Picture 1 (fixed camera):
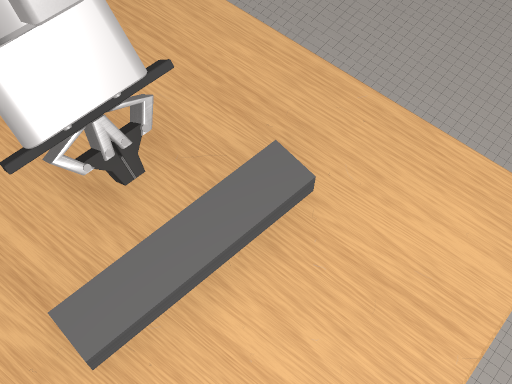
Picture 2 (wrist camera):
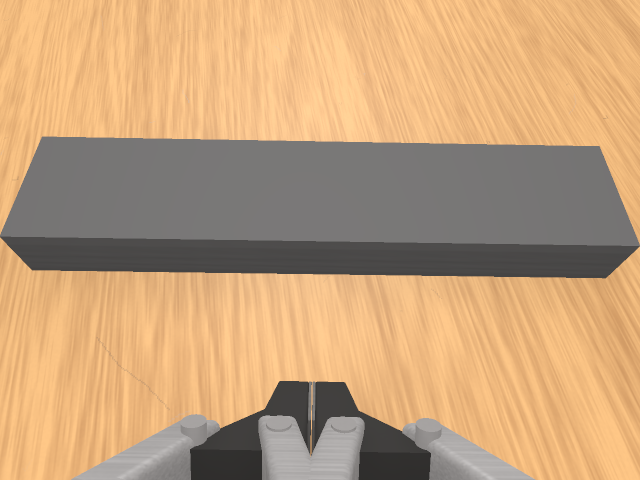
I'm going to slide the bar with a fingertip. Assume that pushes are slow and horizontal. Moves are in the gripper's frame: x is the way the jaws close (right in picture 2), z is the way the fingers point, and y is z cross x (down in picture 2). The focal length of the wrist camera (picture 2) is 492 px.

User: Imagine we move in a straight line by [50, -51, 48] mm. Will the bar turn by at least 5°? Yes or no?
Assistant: Yes
